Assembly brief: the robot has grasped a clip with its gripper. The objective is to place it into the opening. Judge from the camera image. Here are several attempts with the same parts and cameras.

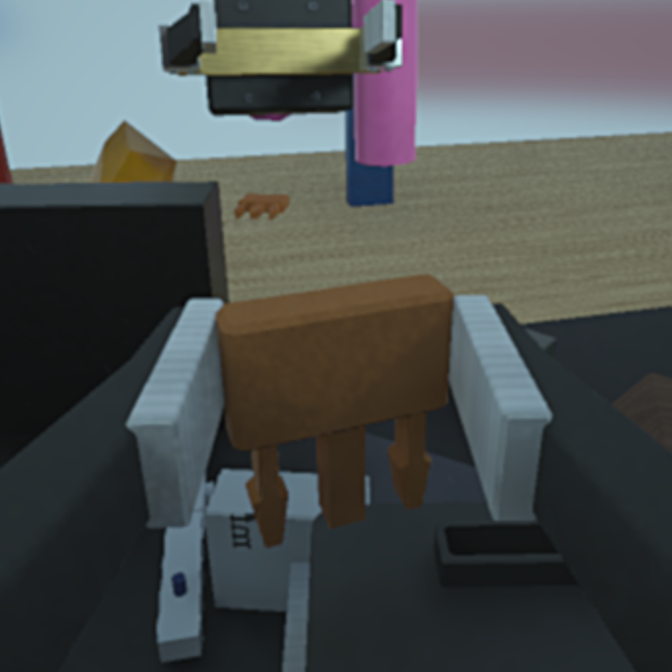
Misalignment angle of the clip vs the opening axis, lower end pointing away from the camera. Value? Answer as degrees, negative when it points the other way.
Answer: +0.3
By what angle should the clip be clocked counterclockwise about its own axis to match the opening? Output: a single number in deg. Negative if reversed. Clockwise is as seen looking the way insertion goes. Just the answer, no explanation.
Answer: -18.7
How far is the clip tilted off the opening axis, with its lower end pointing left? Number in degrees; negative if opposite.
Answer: 0.0
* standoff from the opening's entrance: 8.0 mm

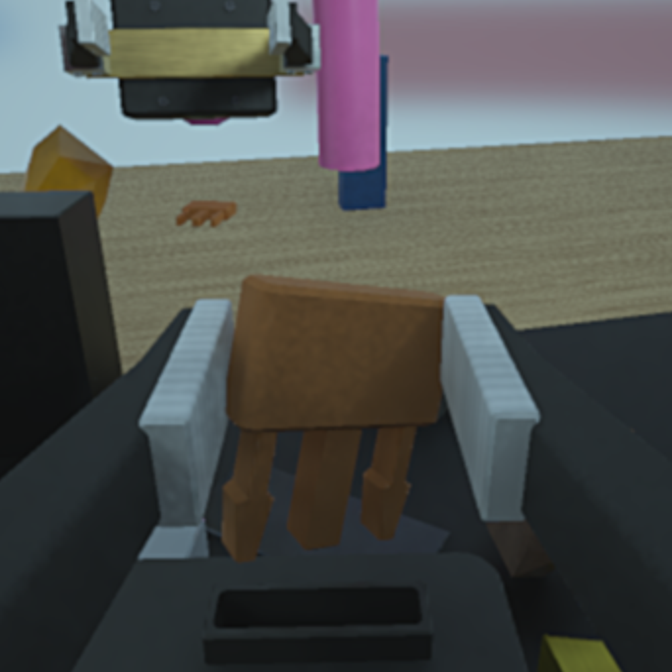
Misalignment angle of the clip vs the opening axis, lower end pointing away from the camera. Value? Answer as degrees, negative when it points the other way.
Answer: -14.1
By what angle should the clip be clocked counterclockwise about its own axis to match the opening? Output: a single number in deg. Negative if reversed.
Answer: -28.9
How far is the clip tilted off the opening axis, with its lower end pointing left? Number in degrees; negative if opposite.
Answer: +12.0
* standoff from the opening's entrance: 8.8 mm

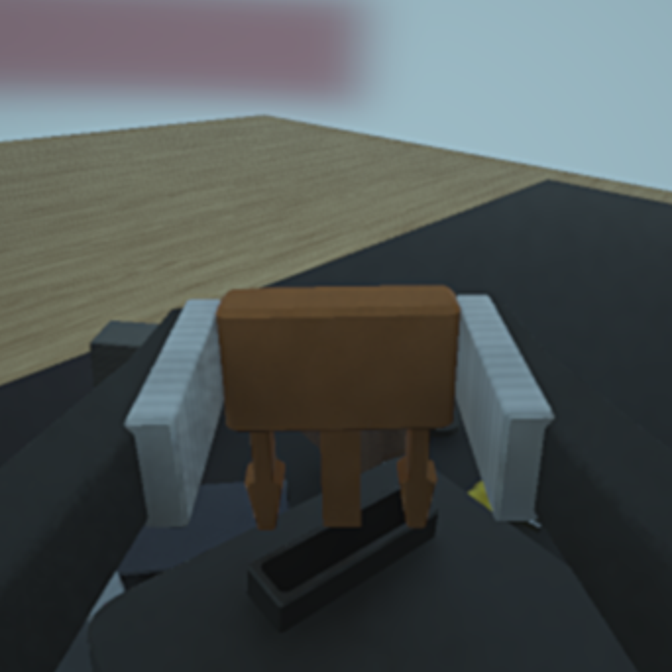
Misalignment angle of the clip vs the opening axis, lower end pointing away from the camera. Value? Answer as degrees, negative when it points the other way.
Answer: +0.3
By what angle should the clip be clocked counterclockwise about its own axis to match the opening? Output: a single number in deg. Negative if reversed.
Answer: +38.4
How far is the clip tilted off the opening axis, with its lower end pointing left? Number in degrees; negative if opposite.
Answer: -3.9
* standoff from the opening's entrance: 2.8 mm

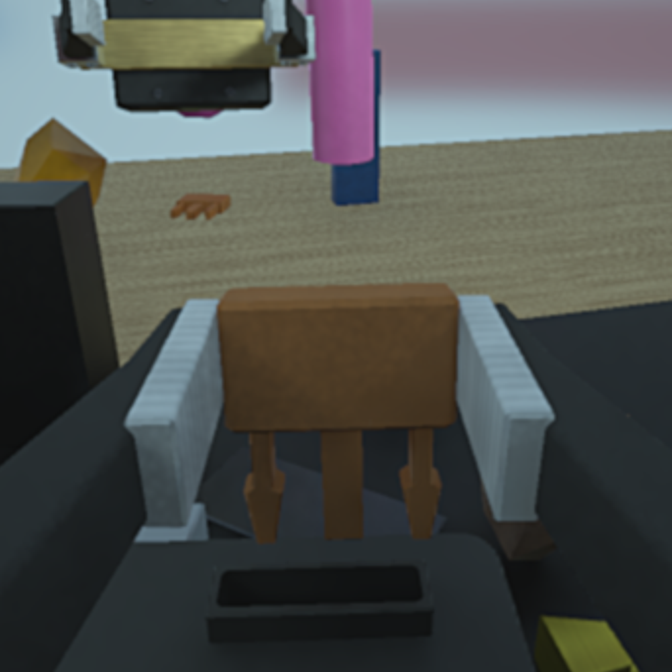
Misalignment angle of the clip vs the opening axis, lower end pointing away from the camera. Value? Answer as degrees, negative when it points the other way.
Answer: -7.5
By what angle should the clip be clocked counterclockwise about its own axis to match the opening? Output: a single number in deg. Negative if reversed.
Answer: +0.6
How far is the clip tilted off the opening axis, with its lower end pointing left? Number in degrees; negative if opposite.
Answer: -0.5
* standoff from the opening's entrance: 4.8 mm

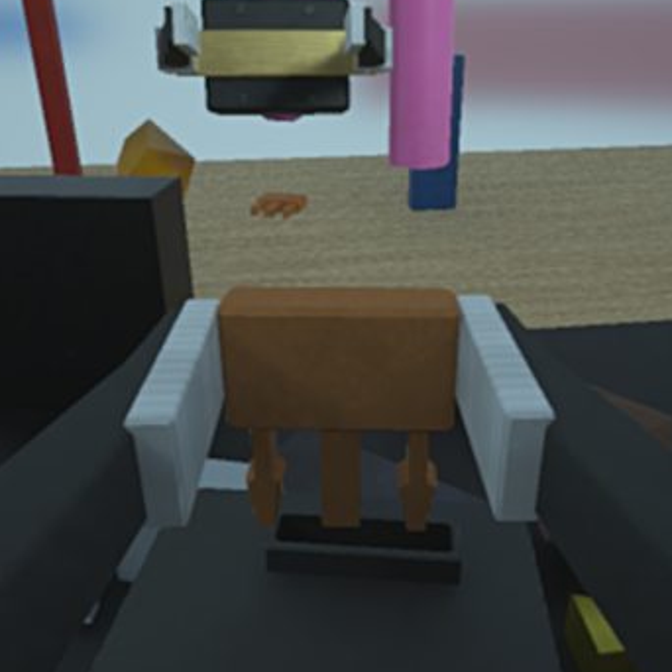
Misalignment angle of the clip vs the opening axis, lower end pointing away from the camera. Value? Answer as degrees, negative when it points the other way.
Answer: 0.0
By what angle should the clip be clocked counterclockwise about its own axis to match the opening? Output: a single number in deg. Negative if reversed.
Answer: -3.0
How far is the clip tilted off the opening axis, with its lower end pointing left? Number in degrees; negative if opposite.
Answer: 0.0
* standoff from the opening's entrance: 7.9 mm
